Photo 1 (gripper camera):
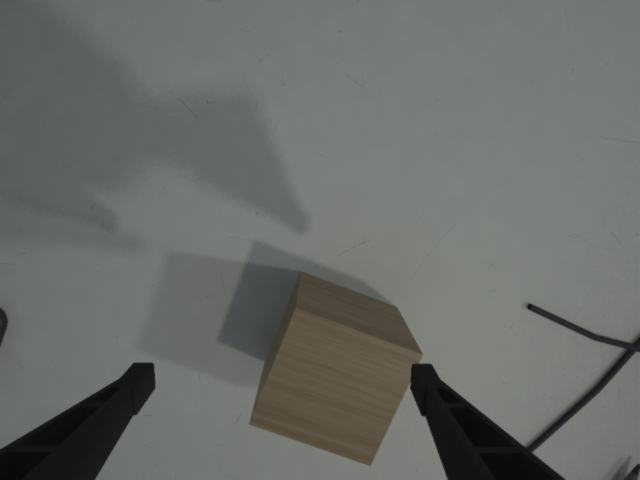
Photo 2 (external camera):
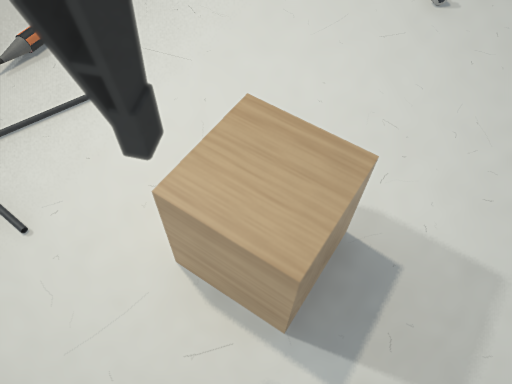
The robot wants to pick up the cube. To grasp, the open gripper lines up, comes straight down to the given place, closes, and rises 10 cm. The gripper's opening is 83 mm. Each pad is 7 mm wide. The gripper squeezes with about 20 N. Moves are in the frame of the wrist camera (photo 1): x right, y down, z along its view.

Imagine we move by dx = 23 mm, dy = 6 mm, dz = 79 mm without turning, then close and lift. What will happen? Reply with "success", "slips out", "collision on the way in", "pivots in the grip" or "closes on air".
success
